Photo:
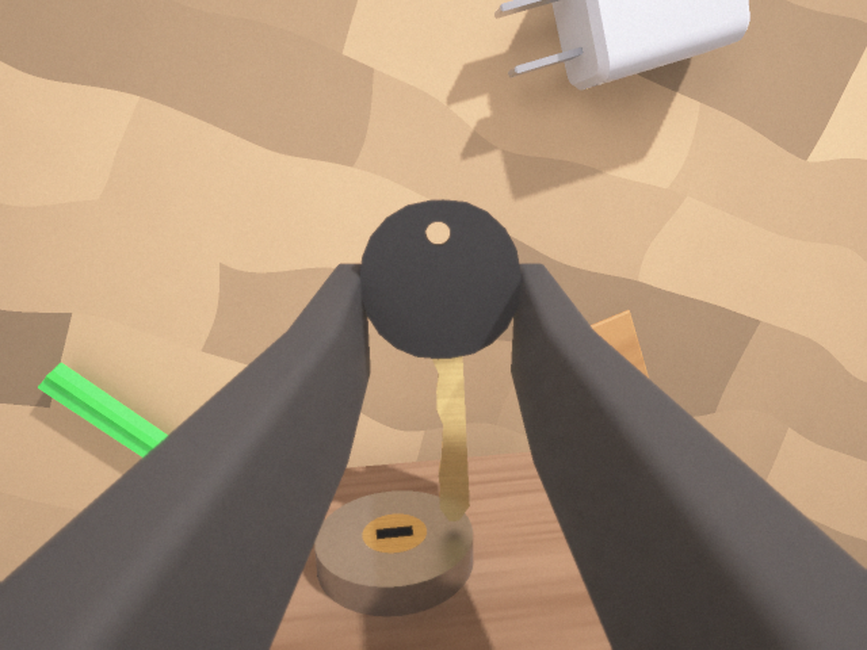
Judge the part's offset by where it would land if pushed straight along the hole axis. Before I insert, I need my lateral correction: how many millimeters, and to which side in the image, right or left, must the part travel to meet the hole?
11.3 mm, left
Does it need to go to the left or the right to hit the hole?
left
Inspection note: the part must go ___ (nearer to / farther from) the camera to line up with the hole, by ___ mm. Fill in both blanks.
Nearer to, 1.2 mm
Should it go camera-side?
Yes.
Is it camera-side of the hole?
No.
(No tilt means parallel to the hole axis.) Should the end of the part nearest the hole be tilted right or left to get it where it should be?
left
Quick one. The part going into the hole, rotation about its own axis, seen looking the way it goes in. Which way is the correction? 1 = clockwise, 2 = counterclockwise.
2
